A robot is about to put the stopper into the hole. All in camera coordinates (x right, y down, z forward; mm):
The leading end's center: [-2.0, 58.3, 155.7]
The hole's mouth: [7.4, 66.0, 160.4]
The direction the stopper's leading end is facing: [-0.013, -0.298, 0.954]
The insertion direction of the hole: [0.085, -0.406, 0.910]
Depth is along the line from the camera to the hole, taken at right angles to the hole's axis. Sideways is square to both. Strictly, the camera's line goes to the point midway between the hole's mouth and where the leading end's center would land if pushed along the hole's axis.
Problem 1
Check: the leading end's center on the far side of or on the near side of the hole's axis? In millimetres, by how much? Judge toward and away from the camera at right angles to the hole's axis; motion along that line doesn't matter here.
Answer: 8.3 mm to the near side

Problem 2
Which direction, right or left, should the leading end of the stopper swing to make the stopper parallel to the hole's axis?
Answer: right

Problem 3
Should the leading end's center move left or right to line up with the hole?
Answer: right

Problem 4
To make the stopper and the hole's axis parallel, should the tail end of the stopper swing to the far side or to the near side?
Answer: far side
